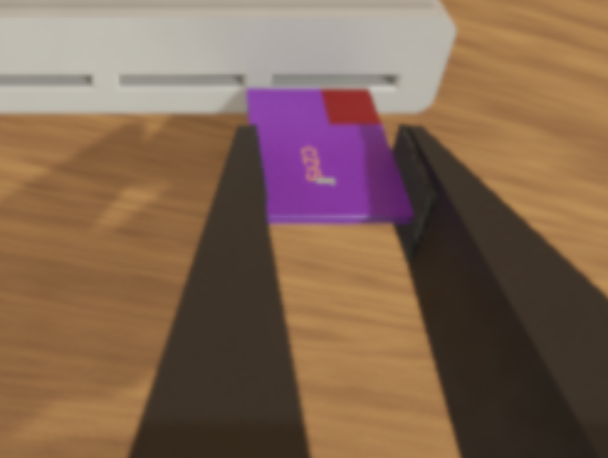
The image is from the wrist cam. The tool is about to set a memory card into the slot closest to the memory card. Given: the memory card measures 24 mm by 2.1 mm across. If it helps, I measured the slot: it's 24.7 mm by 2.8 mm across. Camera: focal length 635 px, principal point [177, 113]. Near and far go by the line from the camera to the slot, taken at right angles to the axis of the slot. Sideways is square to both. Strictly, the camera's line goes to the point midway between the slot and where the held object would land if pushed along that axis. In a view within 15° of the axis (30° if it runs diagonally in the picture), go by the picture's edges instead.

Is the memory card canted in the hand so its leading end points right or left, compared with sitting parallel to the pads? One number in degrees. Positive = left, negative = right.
0
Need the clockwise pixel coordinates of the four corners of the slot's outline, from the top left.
[272, 76], [398, 76], [395, 88], [270, 88]
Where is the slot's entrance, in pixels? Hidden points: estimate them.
[334, 82]
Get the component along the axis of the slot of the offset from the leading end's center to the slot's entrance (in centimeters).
0.12
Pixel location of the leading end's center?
[306, 90]
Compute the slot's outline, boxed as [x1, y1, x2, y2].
[270, 76, 398, 88]
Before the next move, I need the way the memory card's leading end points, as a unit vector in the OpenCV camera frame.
[0.00, -0.67, 0.74]
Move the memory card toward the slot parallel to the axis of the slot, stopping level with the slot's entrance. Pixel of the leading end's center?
[306, 87]
